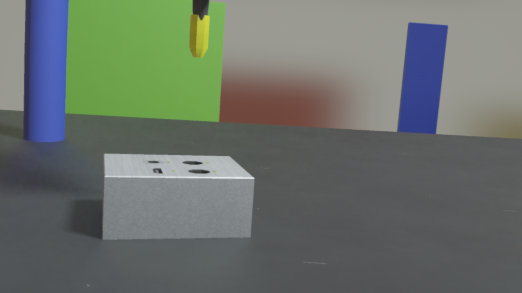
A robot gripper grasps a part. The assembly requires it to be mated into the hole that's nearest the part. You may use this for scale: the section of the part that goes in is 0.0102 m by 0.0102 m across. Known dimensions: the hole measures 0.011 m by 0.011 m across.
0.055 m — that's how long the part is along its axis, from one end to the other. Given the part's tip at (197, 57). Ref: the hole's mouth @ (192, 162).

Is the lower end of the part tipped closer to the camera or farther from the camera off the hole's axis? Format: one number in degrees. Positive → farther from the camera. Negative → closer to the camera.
0
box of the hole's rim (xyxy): [182, 160, 202, 164]
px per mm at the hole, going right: 1.7
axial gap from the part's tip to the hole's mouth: 61.3 mm
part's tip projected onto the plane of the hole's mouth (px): (192, 162)
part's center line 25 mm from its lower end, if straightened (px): (200, 13)
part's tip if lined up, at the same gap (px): (197, 57)
